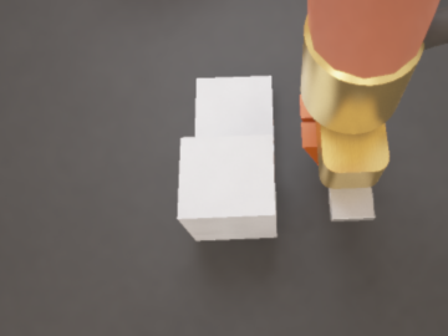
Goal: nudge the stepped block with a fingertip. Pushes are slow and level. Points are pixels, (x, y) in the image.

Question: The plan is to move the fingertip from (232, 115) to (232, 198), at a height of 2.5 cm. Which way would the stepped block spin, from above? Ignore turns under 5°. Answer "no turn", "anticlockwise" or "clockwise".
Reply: no turn

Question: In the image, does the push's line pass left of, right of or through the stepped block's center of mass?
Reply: Through it

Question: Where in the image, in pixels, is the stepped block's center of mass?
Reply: (233, 171)

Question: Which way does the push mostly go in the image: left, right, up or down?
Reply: down
